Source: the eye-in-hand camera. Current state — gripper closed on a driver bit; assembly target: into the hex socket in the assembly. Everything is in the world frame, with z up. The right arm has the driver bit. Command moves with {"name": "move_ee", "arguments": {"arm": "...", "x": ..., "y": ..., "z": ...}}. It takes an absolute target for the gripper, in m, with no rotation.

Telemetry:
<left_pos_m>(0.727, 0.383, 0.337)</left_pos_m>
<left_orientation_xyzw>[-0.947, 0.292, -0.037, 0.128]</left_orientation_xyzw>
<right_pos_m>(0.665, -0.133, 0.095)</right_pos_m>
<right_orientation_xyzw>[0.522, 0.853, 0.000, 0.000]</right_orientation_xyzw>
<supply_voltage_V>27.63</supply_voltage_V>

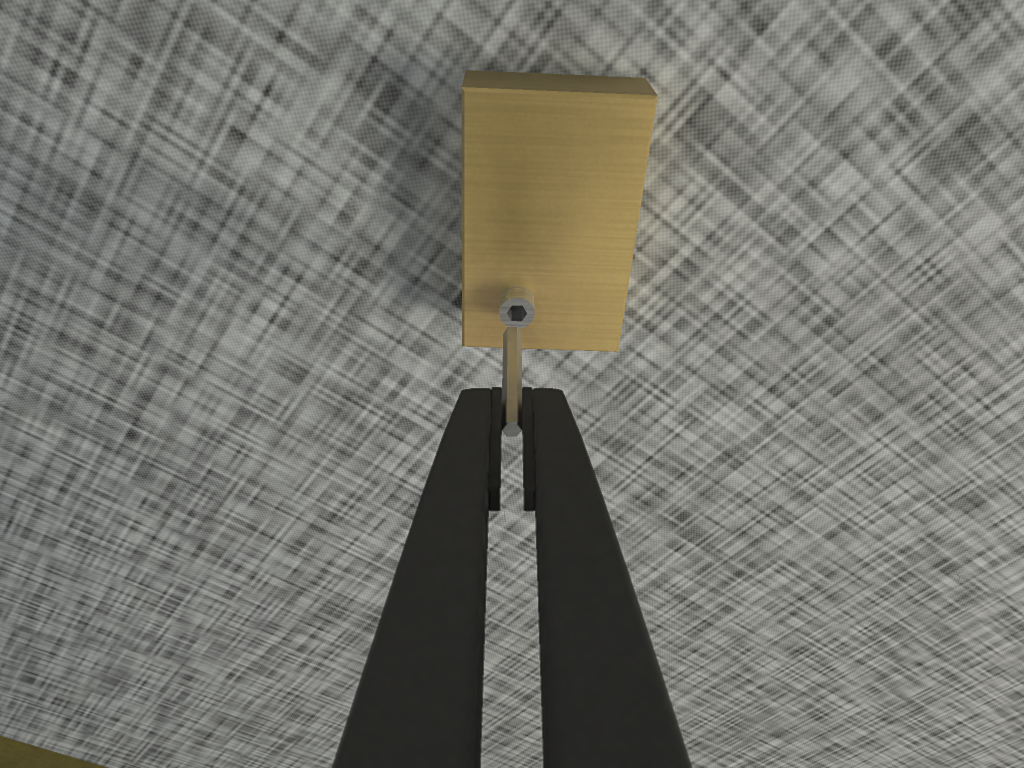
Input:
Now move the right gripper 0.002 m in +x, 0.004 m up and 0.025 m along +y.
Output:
{"name": "move_ee", "arguments": {"arm": "right", "x": 0.667, "y": -0.108, "z": 0.099}}
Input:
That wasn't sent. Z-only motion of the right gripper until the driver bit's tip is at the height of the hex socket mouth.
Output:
{"name": "move_ee", "arguments": {"arm": "right", "x": 0.665, "y": -0.133, "z": 0.091}}
